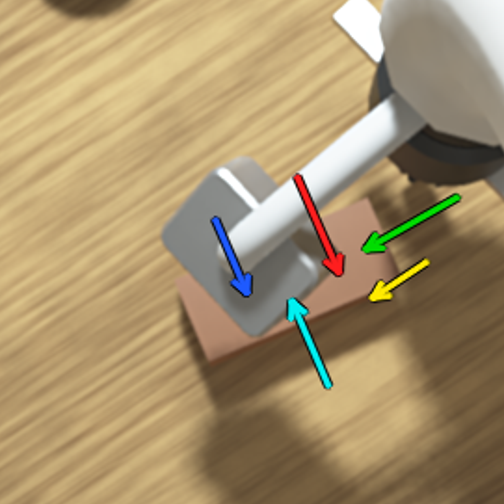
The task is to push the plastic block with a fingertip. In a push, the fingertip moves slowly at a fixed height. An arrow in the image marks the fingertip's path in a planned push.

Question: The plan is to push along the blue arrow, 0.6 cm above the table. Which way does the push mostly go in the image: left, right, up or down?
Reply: down

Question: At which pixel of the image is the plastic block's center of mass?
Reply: [287, 284]

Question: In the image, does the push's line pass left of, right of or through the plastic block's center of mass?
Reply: Left of it

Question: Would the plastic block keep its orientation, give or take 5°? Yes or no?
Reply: No
